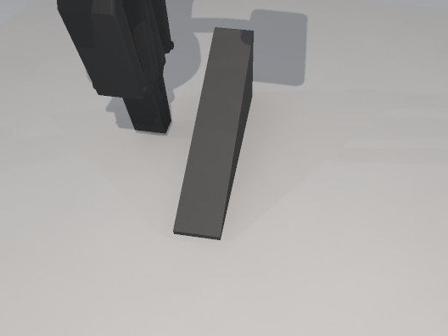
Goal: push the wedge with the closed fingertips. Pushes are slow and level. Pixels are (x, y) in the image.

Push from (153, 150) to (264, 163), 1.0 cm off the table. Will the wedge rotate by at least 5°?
Yes
